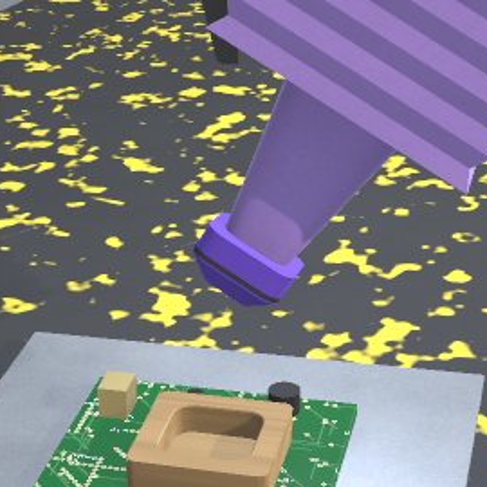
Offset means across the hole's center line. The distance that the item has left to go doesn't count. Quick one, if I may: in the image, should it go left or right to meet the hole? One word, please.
left
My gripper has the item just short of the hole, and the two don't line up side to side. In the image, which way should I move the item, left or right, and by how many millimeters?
Left, 3.1 mm
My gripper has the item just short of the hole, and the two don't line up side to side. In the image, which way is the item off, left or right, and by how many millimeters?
Right, 3.1 mm
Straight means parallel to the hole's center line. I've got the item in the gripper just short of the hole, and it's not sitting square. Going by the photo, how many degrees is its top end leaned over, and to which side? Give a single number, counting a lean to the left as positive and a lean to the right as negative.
-31°
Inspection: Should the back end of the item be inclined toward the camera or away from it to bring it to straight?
The back end should be inclined 7° toward the camera.
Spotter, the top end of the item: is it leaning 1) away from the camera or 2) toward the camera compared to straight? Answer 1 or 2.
1
